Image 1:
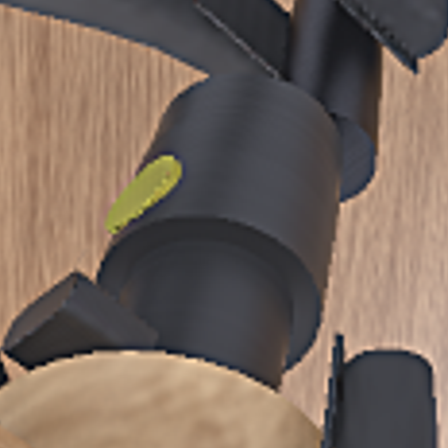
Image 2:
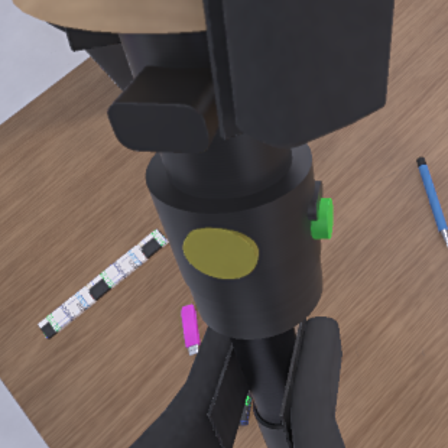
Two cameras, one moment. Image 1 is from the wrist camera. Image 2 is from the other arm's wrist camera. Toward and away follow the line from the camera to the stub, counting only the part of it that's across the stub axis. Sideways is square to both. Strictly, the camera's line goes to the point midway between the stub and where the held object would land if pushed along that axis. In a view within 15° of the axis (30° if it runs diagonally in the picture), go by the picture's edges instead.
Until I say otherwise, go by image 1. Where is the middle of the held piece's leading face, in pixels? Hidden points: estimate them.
(251, 151)

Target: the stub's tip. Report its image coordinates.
(320, 159)

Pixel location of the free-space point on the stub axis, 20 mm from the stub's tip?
(306, 269)

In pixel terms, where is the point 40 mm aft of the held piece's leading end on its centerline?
(180, 410)

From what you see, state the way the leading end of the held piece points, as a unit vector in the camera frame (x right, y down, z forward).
[-0.02, -0.55, 0.83]

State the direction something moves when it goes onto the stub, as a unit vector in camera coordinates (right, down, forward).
[-0.06, -0.54, 0.84]

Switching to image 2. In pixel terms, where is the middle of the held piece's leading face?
(261, 289)

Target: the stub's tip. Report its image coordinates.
(242, 266)

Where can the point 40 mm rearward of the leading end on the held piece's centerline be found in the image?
(208, 64)

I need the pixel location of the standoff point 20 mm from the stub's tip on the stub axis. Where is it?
(214, 175)

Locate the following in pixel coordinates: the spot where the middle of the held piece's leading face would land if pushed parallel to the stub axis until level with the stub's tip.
(262, 291)

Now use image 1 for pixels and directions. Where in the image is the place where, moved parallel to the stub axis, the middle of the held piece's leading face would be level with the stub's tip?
(251, 149)

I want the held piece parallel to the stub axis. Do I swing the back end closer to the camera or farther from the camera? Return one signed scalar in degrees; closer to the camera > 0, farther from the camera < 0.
1

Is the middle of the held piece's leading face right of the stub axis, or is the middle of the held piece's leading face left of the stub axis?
Left

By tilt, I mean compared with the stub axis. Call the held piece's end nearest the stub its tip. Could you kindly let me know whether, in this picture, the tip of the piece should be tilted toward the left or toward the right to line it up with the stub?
The tip should be tilted toward the left.

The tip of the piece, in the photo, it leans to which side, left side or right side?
right
